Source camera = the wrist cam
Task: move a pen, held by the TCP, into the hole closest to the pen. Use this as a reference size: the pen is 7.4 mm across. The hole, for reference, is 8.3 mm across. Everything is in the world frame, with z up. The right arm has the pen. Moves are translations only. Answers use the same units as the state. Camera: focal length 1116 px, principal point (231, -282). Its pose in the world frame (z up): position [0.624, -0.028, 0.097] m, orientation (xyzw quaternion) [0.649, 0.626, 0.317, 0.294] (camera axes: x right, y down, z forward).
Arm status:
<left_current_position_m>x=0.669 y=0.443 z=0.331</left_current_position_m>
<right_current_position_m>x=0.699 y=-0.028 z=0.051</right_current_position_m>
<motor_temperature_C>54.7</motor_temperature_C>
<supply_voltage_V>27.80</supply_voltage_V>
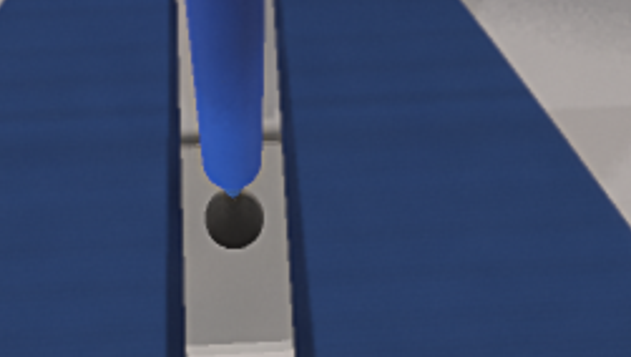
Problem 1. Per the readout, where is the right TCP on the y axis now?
-0.028
